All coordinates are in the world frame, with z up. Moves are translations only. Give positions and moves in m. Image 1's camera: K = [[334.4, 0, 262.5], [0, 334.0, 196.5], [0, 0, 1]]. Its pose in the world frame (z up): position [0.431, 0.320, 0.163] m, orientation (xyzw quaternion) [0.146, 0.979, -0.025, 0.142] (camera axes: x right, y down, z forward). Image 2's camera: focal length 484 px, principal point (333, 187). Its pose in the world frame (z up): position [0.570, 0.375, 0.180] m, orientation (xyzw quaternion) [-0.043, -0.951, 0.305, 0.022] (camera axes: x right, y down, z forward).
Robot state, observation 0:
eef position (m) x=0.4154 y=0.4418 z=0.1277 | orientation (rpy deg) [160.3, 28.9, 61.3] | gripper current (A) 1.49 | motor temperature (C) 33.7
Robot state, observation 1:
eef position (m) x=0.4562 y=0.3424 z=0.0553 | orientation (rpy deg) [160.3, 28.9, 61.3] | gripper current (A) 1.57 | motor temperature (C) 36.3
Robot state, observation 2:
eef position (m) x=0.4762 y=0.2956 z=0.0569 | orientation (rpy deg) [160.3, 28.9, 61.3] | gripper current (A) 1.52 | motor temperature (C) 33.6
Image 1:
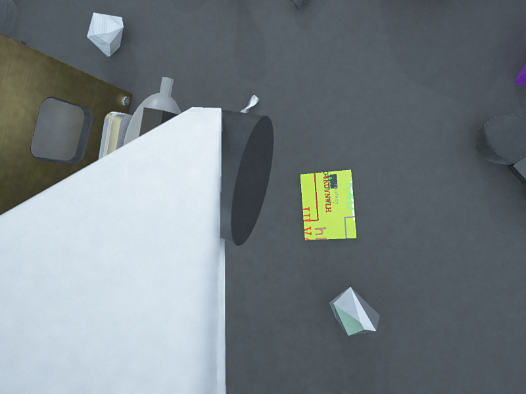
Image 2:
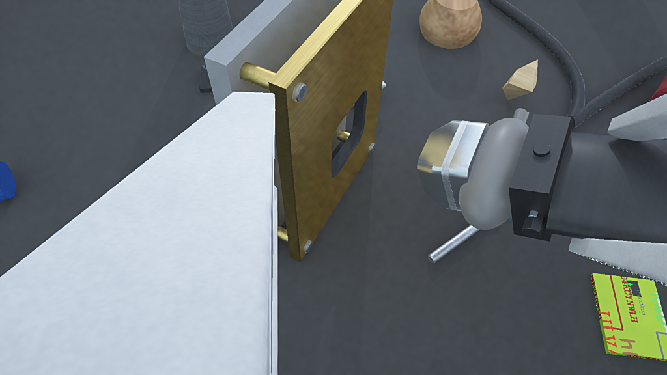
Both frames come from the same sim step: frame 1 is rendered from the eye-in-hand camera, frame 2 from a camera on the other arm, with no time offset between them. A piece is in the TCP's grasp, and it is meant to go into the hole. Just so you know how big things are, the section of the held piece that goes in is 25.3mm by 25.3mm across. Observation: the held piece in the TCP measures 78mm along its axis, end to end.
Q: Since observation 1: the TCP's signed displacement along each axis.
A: x=0.0200 y=-0.0468 z=0.0016
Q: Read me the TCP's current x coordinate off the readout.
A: 0.4762
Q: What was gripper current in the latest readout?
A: 1.52 A
